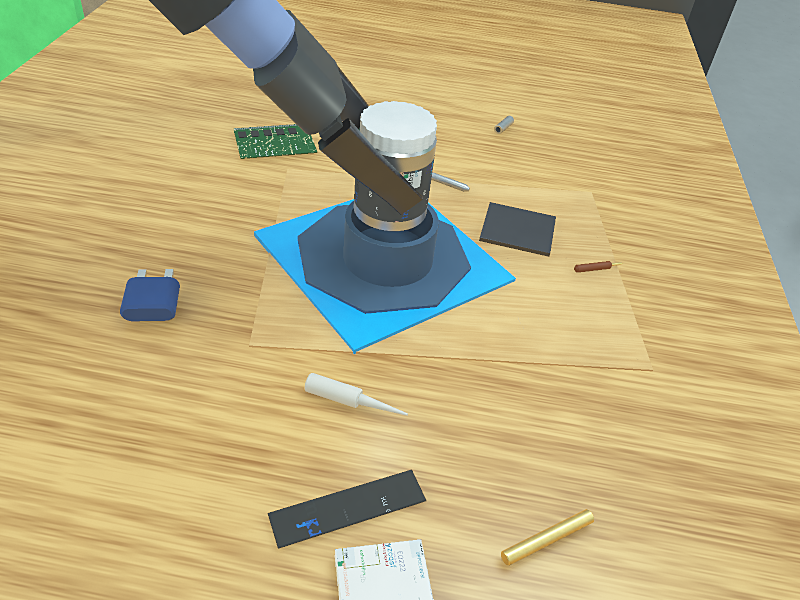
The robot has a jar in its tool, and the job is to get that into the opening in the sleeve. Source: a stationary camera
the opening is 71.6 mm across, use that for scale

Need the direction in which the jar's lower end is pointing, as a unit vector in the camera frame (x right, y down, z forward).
[-0.09, 0.72, 0.68]
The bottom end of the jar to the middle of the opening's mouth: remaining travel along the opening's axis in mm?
8 mm
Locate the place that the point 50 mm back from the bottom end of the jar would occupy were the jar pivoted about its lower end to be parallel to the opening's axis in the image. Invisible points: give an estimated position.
(394, 160)
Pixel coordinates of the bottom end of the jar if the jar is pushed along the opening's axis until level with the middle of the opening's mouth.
(389, 217)
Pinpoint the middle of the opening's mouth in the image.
(392, 217)
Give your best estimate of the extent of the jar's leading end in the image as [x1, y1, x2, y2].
[356, 190, 423, 231]
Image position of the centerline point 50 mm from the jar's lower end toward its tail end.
(394, 160)
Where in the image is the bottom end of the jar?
(390, 210)
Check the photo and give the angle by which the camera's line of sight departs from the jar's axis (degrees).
54 deg
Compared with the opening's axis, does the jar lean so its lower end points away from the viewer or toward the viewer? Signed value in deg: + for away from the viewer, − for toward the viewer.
0
